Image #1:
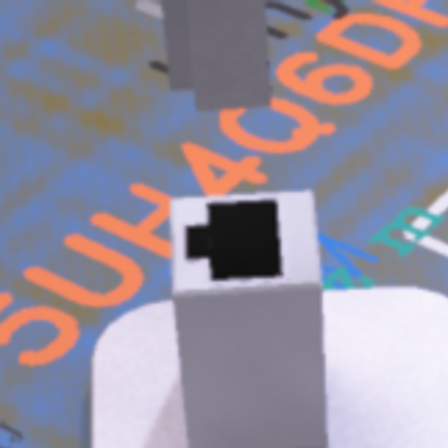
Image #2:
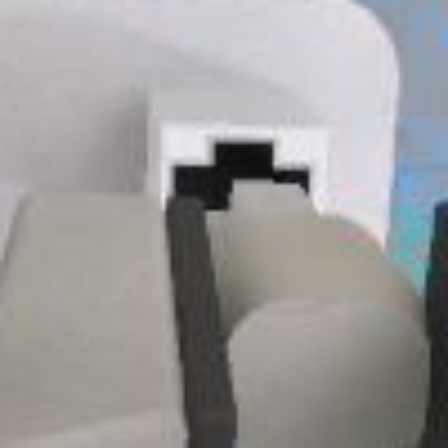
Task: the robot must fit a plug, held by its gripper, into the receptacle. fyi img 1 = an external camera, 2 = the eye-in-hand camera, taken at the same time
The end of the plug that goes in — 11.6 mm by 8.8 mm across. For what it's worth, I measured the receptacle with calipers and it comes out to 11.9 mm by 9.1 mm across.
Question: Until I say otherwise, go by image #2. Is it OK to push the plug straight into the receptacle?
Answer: Yes. It's lined up and straight, so guide it straight in.
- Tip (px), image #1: (231,72)
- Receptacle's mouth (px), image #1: (244,239)
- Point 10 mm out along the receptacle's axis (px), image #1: (238,153)
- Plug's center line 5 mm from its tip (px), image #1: (227,23)
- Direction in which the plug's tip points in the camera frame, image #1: [0.02, 0.65, 0.76]
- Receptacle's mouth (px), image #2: (239,205)
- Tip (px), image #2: (260,252)
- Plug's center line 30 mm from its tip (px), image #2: (313,365)
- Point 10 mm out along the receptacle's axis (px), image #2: (251,229)
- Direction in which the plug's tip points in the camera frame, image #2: [0.04, -0.31, 0.95]
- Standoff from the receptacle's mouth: 19 mm
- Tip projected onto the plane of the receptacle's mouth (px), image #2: (238,204)
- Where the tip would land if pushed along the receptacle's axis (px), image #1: (243,240)

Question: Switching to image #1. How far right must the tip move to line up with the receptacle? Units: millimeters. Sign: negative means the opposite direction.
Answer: 0
